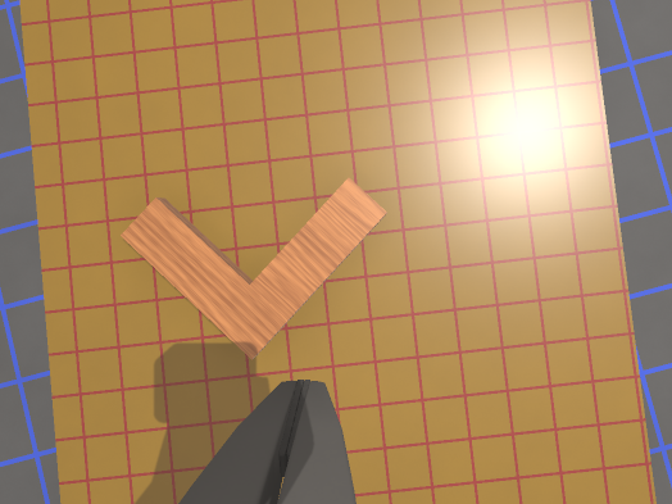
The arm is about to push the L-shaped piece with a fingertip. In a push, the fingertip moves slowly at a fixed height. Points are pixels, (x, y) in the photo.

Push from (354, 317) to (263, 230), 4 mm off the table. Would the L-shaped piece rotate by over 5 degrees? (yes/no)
yes
